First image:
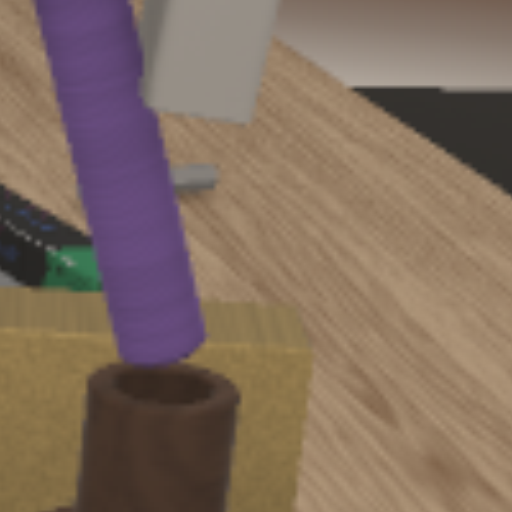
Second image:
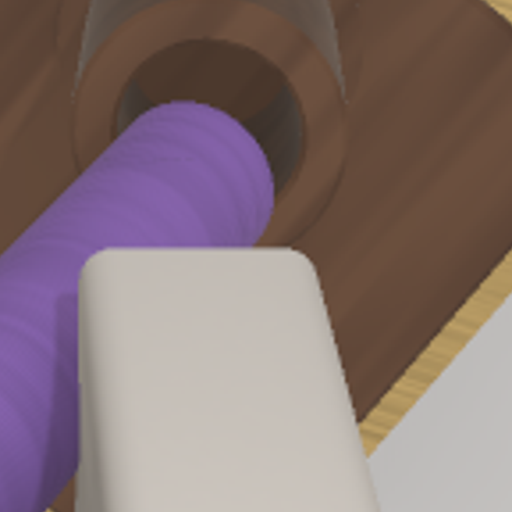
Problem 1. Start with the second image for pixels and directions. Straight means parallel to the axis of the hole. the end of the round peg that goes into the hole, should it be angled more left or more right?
left

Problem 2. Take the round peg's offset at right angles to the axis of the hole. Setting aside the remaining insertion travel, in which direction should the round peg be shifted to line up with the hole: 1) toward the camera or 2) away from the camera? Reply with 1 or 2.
1

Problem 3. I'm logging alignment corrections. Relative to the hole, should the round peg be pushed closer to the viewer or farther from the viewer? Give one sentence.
It should be pushed closer to the viewer.

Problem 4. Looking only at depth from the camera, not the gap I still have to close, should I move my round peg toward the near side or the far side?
Toward the near side.

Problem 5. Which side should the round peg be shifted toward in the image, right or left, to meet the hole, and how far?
Right, 0.6 mm

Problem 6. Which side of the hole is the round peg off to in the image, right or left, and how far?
Left, 0.6 mm

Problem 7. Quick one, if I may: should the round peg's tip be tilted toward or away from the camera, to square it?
Away
